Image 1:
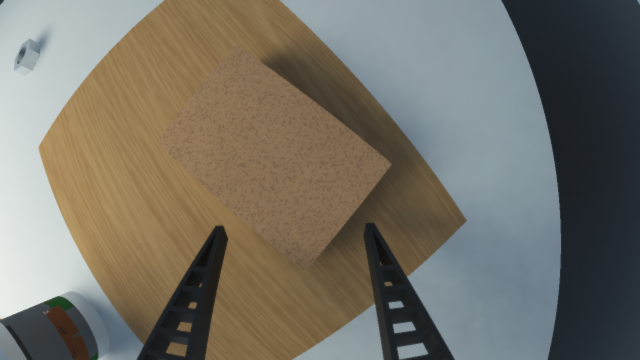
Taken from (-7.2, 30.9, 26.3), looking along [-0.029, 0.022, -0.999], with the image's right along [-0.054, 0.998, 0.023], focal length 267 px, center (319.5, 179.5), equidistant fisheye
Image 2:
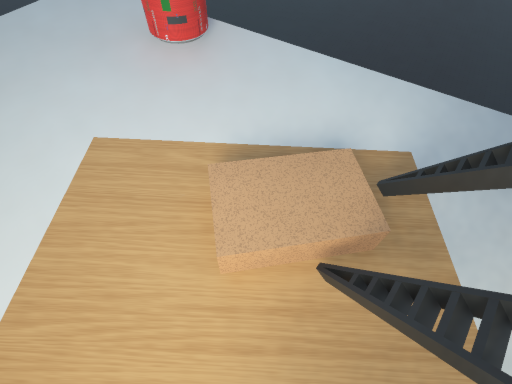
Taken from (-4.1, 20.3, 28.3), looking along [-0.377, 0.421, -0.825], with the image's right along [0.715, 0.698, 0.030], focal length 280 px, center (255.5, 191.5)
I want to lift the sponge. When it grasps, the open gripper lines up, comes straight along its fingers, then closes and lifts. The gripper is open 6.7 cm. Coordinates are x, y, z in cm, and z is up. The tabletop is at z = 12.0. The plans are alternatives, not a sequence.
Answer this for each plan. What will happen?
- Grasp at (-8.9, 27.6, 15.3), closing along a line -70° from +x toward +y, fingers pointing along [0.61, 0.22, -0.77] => The fingers miss it, and close on air.
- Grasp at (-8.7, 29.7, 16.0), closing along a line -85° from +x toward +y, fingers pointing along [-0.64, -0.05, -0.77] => The fingers miss it, and close on air.
